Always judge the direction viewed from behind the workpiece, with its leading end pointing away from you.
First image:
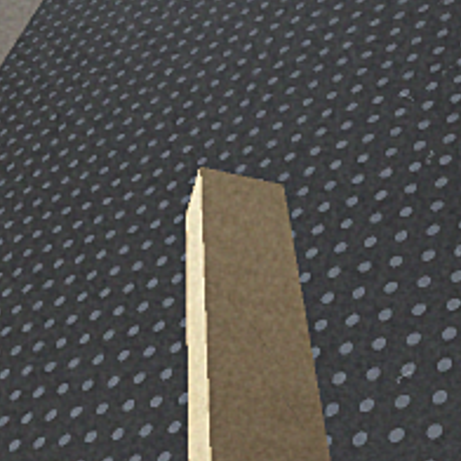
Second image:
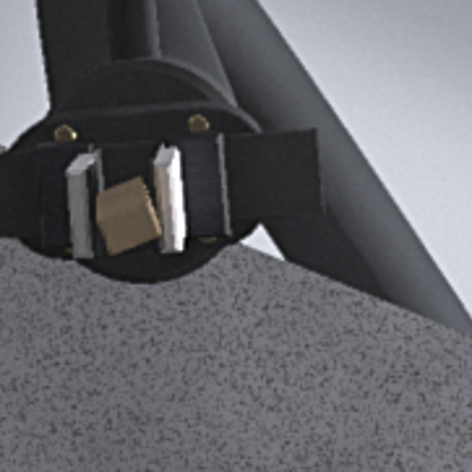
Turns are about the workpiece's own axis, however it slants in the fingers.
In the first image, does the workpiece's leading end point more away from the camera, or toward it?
Away
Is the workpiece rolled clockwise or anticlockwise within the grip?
Clockwise
